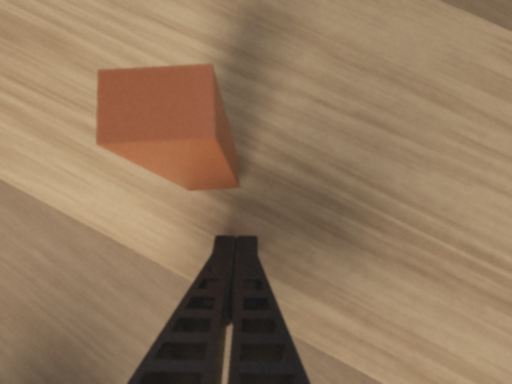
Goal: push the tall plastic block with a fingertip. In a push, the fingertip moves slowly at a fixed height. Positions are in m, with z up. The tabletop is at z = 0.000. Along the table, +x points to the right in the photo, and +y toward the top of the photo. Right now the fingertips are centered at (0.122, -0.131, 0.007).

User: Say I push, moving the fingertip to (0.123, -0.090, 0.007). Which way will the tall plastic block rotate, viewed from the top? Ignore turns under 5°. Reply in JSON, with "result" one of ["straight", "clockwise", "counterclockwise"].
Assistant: {"result": "counterclockwise"}
